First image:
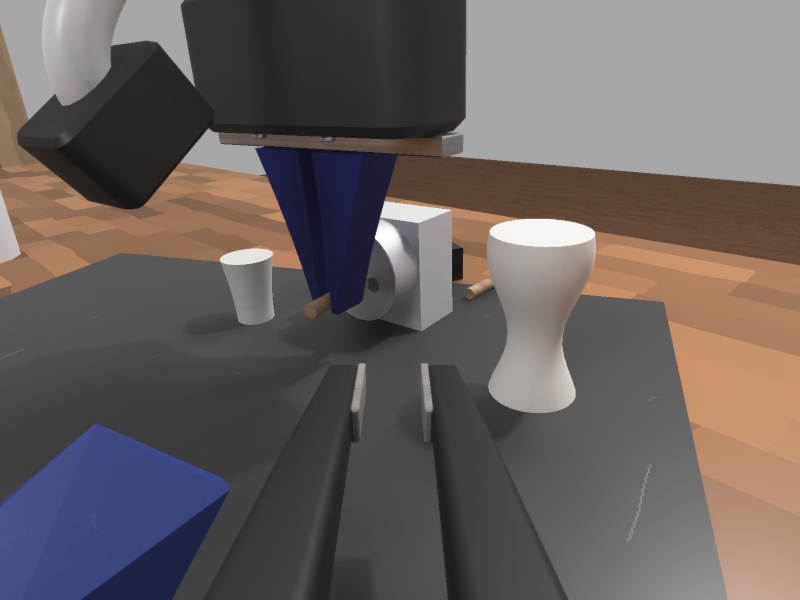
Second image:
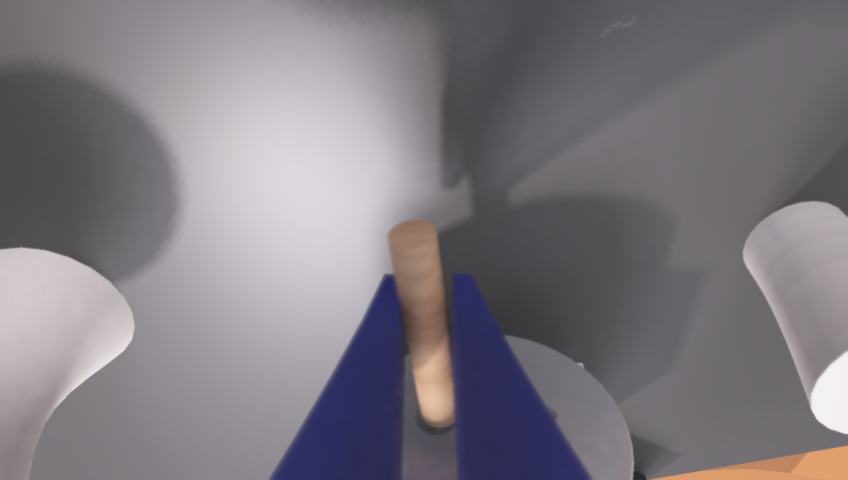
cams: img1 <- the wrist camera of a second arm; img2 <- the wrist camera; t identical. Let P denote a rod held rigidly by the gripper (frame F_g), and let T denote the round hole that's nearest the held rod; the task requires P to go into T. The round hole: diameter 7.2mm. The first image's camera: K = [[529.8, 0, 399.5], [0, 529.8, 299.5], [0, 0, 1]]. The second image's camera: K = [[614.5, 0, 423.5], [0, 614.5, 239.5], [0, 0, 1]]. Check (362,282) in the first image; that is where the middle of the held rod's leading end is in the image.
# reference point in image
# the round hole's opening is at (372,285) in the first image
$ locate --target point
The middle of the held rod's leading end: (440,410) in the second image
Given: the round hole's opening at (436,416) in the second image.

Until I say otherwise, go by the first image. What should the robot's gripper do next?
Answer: Tilt the rod's rear end 3° toward the top of the picture and 5° away from the viewer, pivoting on its tip. Move the rod 3.0 mm toward the bottom of the picture and 1.0 mm away from the viewer. Then slide it straight in.
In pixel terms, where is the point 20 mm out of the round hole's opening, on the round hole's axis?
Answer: (341,300)
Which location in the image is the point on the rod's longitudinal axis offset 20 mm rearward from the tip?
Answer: (333,298)
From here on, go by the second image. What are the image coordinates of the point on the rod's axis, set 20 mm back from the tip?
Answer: (425,319)
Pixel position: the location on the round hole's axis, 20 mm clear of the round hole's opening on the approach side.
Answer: (436,331)
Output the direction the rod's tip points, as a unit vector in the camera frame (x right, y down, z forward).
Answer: [0.12, 0.79, 0.60]
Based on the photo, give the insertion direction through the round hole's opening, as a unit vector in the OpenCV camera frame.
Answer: [0.01, 0.80, 0.60]
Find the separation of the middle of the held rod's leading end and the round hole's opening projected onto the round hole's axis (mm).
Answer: 5.6
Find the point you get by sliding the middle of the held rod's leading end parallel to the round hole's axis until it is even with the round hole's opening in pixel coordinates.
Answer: (440,432)
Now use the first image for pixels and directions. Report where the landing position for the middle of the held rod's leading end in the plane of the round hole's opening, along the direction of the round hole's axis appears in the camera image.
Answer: (371,278)
